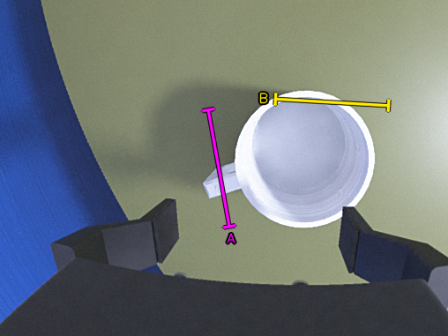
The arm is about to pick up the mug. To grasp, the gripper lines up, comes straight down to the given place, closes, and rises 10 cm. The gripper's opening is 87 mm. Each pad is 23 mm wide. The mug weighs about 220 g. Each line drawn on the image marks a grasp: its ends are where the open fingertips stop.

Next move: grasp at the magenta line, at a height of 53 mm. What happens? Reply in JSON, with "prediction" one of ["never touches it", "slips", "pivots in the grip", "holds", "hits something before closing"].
{"prediction": "holds"}
